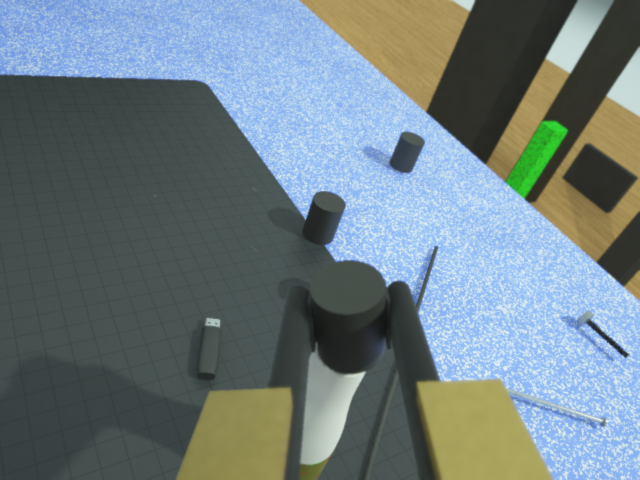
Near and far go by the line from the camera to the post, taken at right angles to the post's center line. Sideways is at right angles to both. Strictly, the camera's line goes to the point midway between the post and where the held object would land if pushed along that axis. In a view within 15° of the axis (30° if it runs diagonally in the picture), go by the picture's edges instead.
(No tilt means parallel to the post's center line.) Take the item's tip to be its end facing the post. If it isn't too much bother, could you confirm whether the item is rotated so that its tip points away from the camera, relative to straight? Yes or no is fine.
Yes
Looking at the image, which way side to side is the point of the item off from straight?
Right
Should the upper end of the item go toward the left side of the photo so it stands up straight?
No
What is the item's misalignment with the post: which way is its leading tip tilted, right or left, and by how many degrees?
Right, 18 degrees
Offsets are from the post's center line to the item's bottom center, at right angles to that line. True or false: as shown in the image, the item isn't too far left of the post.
True
